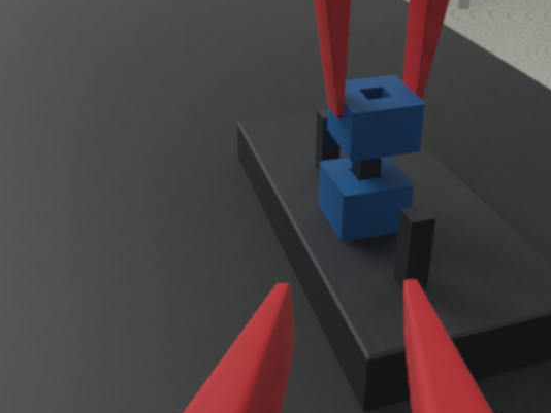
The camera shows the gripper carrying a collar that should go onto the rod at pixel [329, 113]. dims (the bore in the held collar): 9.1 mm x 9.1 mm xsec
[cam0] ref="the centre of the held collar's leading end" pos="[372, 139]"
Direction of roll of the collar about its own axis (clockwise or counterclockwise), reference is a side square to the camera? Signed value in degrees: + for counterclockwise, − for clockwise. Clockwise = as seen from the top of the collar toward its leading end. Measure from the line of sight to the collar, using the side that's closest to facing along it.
23.4

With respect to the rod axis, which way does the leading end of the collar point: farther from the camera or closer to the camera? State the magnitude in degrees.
farther, 3.3 degrees

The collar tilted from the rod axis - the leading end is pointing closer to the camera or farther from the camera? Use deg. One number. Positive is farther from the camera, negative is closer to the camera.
3.3

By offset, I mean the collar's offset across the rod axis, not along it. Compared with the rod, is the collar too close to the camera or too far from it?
Too close

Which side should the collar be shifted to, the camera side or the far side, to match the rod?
The far side, 28.8 mm.

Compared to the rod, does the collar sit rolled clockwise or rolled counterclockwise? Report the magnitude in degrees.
clockwise, 0.9 degrees

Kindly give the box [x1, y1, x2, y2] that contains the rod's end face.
[316, 108, 341, 118]

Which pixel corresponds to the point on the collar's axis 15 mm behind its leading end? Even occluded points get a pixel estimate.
[374, 102]

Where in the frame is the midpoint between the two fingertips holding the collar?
[373, 109]

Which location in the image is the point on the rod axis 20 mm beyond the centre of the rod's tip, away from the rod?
[331, 66]

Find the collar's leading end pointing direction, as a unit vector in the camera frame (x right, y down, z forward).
[-0.04, 0.88, 0.48]

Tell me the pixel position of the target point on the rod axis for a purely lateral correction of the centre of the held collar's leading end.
[329, 107]

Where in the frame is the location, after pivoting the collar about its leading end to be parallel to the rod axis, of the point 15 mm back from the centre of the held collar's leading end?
[375, 101]

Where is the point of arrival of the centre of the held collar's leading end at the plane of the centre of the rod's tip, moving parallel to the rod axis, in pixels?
[372, 146]
